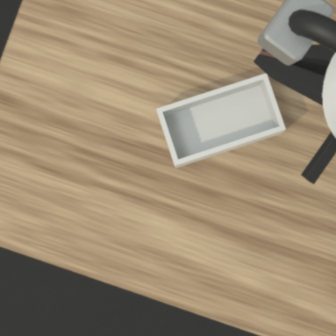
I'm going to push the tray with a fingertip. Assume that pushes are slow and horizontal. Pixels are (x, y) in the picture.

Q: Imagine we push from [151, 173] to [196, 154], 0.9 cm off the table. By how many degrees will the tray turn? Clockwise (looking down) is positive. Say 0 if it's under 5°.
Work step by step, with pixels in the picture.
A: In the picture, it goes mostly right.
The center of mass is at [219, 122].
The push's line passes below the center of mass.
Pushing right, below the center of mass, turns it counterclockwise.
Answer: -16
